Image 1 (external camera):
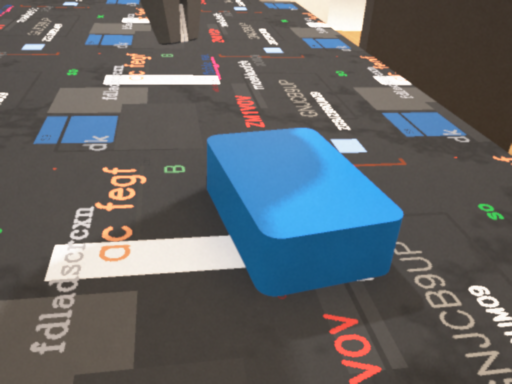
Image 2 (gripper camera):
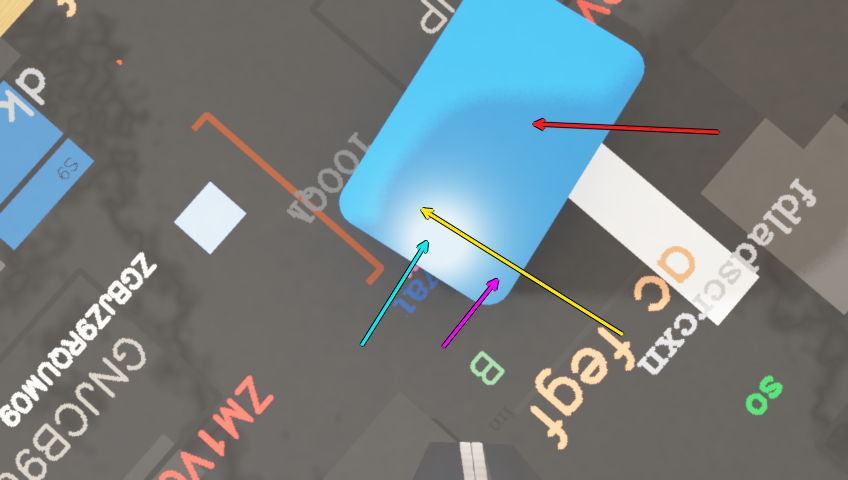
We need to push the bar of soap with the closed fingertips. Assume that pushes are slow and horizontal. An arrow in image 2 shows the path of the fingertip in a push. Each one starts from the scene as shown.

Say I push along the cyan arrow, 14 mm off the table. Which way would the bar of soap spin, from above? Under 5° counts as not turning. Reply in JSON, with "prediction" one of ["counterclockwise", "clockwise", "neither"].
{"prediction": "neither"}

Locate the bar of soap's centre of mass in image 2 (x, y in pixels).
(487, 144)

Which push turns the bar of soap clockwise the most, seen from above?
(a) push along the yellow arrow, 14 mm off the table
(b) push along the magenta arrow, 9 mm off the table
(a)
